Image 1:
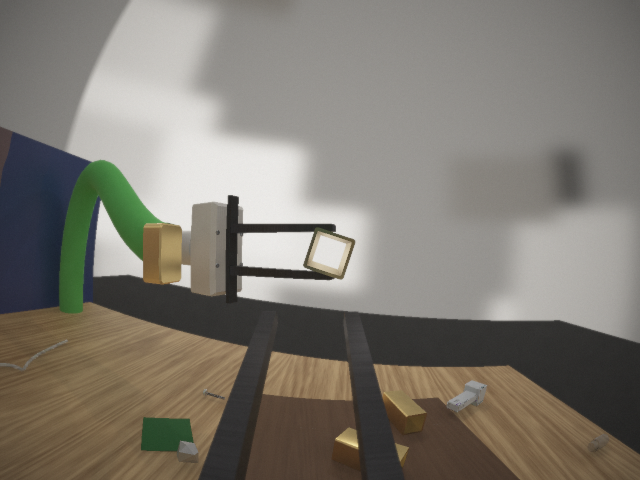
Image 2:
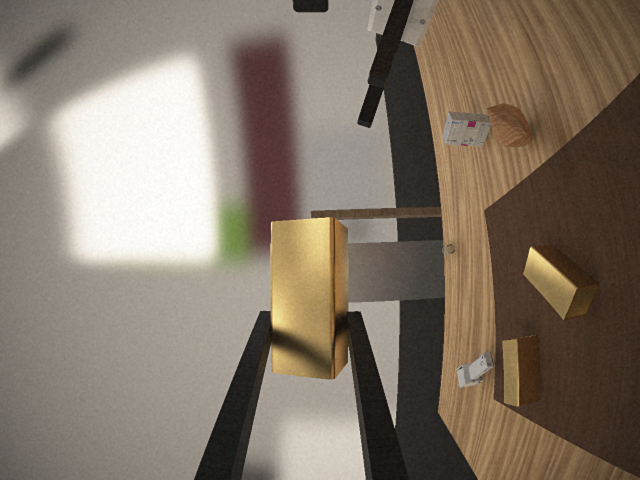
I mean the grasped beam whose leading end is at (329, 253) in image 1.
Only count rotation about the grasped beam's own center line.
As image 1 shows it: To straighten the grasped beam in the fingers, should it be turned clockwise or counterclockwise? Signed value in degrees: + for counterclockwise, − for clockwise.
+17
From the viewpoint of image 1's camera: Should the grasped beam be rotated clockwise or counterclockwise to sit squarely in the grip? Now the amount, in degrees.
counterclockwise, 17 degrees
